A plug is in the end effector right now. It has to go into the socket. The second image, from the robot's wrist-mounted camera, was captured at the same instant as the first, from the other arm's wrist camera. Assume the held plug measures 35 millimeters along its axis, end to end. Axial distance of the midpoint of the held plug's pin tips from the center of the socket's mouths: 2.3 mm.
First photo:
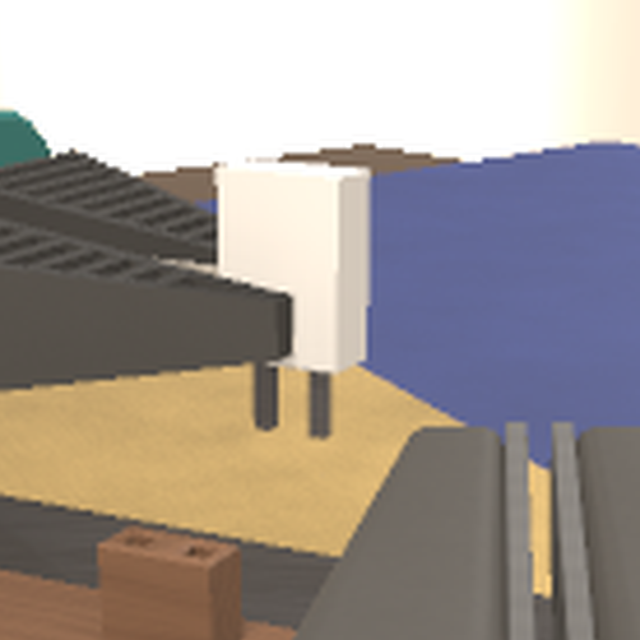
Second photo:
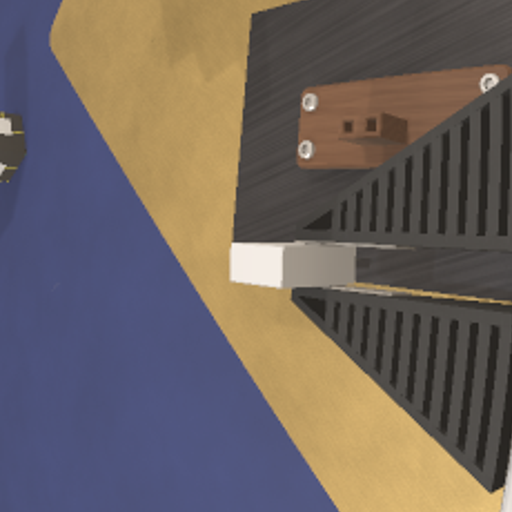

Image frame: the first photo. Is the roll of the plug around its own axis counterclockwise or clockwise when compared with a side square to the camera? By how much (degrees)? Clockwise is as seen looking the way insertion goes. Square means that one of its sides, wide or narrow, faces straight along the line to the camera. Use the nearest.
Can't tell exactly from this view: somewhere between 42° clockwise and 14° clockwise. I'd look again from closer, or from another side.

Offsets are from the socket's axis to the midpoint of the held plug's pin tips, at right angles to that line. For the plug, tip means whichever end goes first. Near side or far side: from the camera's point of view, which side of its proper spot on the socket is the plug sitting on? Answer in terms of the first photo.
Far side

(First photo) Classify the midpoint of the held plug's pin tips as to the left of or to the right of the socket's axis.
right
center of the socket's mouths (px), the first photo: (168, 543)
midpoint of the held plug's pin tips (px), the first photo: (292, 432)
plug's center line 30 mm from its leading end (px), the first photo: (293, 204)
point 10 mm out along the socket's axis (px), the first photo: (164, 460)
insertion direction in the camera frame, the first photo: [-0.02, 0.93, 0.37]
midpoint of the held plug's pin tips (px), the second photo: (354, 261)
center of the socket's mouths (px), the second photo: (358, 125)
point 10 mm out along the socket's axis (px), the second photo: (334, 118)
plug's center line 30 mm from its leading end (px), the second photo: (269, 264)
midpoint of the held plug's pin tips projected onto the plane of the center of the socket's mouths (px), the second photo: (359, 262)
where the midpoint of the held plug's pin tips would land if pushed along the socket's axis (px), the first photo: (293, 448)
